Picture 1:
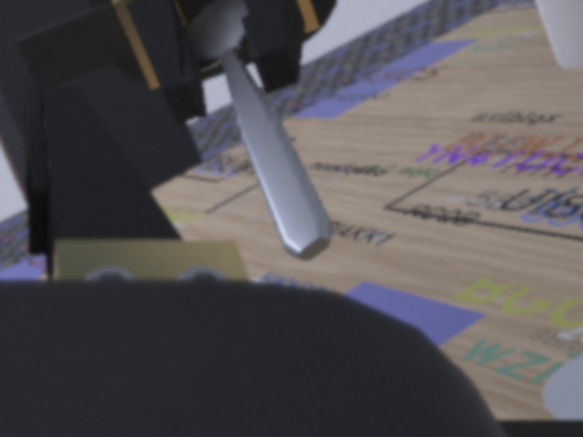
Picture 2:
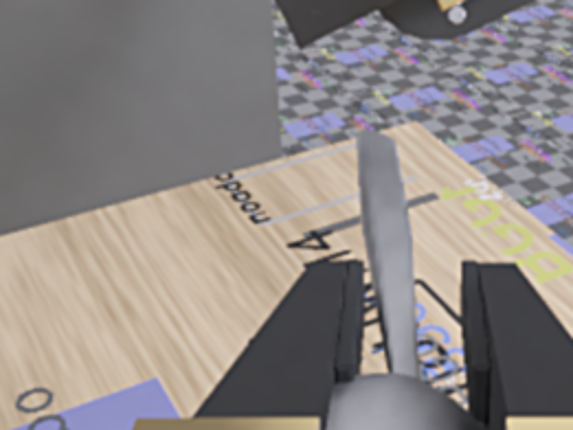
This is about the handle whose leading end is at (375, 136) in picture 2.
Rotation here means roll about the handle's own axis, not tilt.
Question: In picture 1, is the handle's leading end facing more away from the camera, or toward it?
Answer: Toward
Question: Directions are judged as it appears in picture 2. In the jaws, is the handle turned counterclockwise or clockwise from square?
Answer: Clockwise
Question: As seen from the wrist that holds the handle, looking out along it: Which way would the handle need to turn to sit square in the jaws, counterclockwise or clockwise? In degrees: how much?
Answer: 19 degrees counterclockwise
